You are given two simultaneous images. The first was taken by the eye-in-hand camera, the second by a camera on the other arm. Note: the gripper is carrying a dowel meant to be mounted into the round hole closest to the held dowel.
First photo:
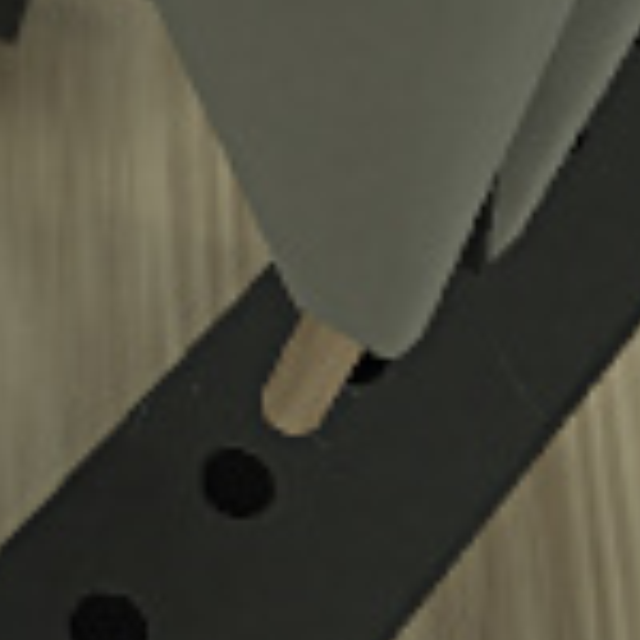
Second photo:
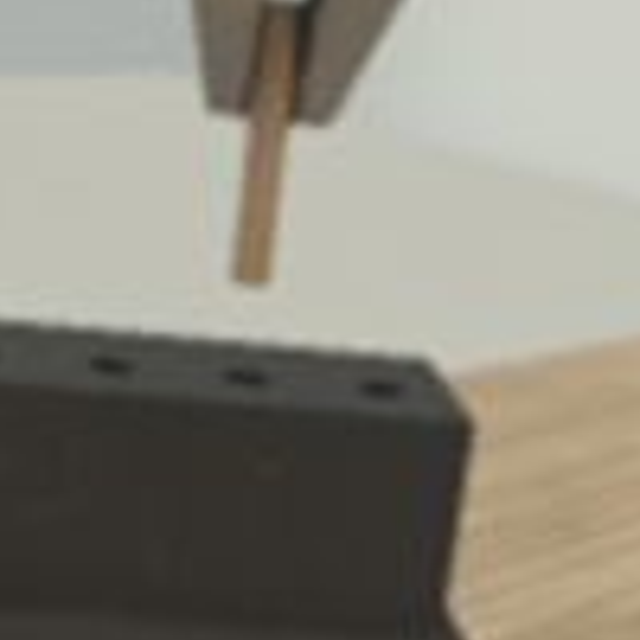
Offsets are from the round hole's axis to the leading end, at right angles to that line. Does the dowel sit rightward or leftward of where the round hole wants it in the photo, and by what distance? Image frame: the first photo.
Rightward, 0.9 mm
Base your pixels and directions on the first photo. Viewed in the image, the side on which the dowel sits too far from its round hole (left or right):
Right
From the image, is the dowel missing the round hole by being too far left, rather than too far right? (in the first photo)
No
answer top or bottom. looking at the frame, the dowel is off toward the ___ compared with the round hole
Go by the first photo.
top
